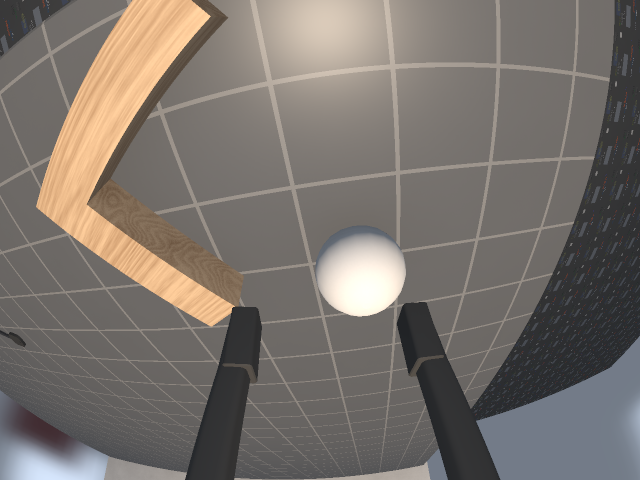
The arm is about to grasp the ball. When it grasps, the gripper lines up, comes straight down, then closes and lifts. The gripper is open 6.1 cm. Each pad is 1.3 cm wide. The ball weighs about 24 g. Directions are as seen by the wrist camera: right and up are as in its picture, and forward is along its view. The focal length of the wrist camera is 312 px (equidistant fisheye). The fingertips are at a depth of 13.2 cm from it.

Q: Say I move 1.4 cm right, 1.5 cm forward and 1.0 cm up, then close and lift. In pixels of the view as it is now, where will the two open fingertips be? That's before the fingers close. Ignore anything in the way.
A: (294, 289) and (418, 286)

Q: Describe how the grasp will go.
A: It's held firmly, and lifts cleanly.
